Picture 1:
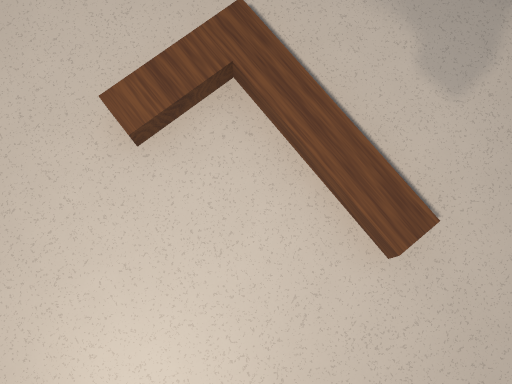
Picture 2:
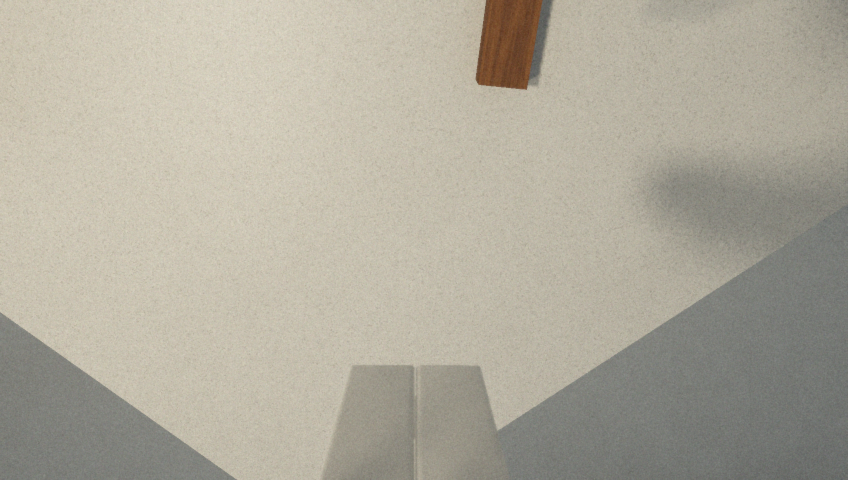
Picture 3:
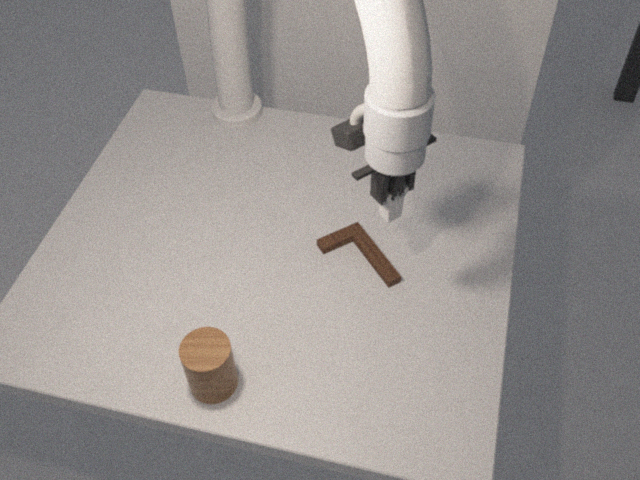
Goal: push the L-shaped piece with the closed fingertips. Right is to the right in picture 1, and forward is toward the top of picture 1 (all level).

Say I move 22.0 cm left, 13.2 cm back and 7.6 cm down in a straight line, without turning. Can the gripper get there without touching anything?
Yes.
